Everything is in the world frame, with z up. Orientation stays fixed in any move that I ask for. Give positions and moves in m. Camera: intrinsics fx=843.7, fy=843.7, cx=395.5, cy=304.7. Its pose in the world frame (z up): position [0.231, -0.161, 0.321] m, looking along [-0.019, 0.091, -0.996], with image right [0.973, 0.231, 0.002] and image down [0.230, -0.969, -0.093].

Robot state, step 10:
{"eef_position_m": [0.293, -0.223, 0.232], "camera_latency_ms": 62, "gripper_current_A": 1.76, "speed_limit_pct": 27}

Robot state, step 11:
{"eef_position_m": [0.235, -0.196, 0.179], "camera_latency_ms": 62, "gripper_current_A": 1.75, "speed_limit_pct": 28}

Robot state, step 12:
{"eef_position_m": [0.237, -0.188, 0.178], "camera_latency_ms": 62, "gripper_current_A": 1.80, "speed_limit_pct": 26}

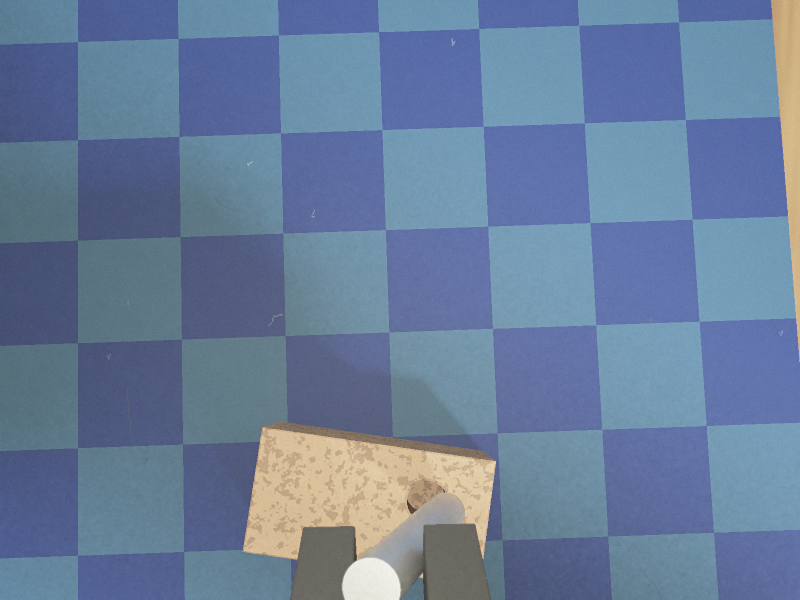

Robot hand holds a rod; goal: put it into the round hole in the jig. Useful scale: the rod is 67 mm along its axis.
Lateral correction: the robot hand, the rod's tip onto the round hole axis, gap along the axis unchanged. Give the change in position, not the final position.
[-0.004, 0.000, 0.000]

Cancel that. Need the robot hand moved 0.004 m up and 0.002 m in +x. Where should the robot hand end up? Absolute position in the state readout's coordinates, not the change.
[0.239, -0.188, 0.182]

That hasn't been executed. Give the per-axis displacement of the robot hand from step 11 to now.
[0.002, 0.008, -0.001]

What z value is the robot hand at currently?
0.178
